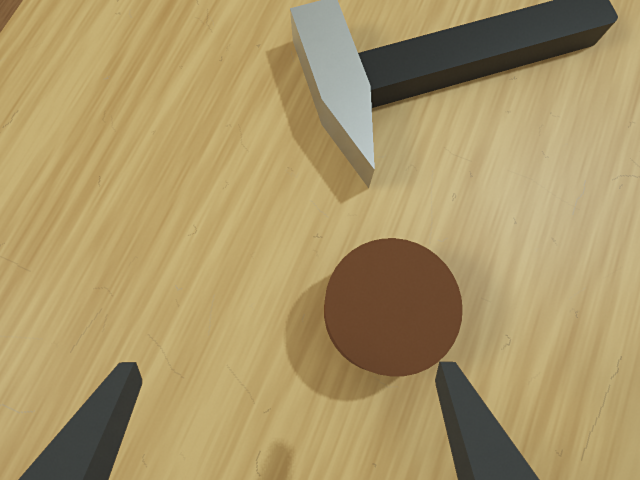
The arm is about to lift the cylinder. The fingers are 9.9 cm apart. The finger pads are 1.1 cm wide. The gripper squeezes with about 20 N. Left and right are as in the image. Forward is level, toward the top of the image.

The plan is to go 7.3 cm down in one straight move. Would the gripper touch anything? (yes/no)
yes
